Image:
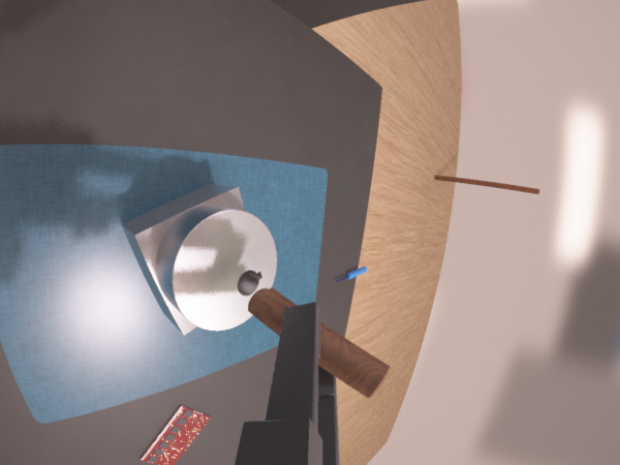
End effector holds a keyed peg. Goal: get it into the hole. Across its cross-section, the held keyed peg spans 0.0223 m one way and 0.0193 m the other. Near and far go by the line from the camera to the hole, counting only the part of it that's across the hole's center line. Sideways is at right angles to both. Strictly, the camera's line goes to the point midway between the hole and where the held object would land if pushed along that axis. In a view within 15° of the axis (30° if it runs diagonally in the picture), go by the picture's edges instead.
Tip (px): (257, 299)
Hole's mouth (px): (248, 283)
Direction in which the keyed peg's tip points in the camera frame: [-0.79, -0.45, 0.41]
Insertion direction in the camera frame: [-0.76, -0.18, 0.63]
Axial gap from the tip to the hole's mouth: 31 mm
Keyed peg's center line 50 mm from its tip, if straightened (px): (317, 330)
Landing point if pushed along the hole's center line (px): (230, 284)

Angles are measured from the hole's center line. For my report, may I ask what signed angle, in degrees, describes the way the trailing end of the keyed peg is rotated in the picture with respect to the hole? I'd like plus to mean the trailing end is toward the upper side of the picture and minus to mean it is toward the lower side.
-9°

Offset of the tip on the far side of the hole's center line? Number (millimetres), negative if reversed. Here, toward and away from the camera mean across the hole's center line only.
-15

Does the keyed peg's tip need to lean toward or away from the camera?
It needs to lean away from the camera.

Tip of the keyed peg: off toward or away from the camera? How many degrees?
Toward, 18°
